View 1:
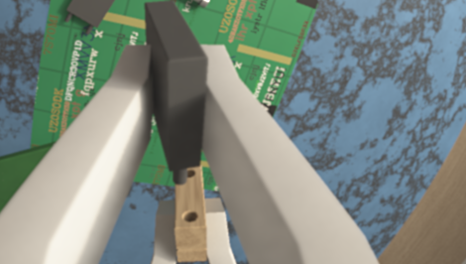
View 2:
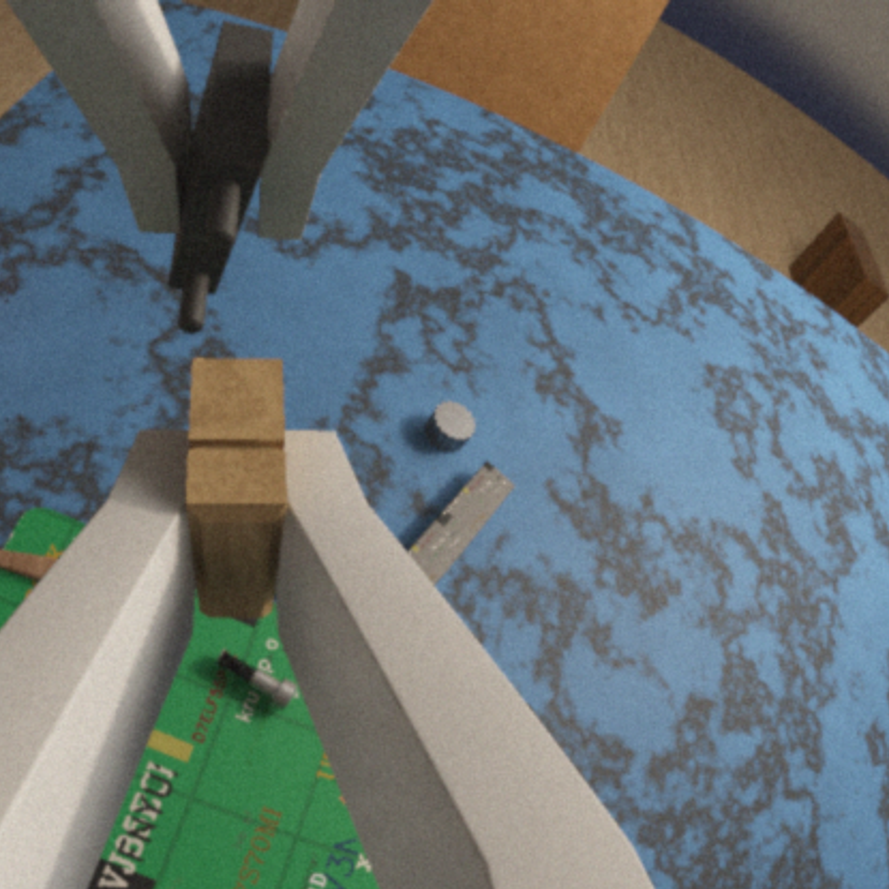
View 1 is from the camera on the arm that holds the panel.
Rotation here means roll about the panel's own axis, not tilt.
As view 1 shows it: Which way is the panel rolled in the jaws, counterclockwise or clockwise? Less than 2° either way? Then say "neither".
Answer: Counterclockwise
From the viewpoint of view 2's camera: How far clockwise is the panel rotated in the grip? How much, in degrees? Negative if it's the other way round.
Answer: 13
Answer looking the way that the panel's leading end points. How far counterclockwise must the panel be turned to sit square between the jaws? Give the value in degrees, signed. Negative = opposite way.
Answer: -13
